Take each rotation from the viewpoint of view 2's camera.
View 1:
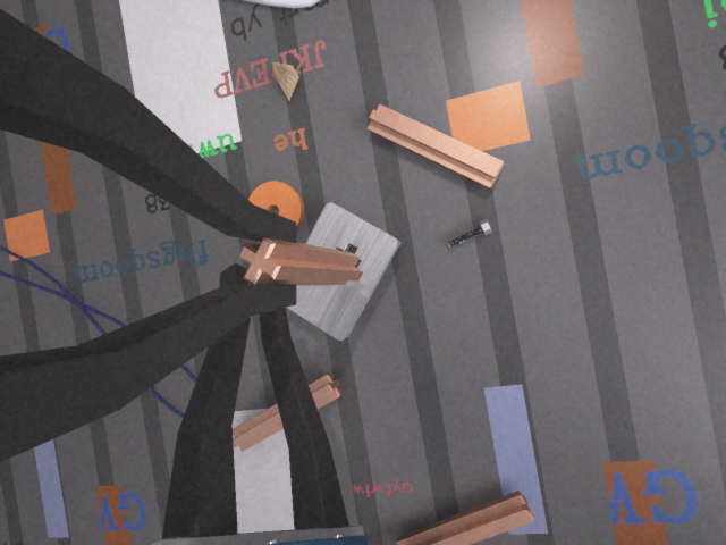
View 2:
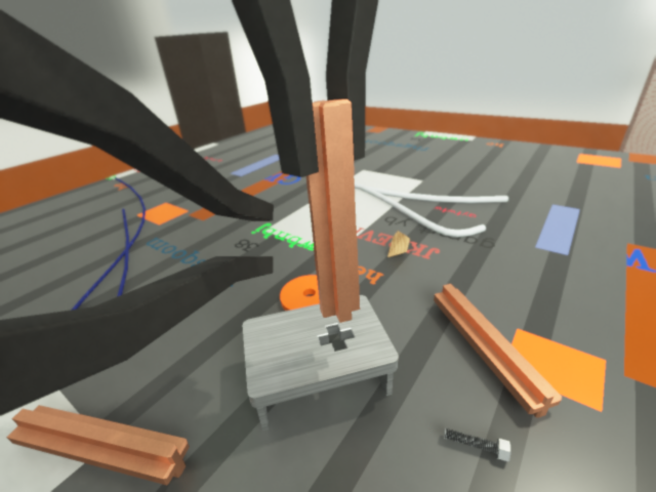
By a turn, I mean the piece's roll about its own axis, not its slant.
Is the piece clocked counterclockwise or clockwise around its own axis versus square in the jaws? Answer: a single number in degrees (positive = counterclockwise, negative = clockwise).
-29
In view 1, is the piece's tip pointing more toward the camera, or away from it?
away
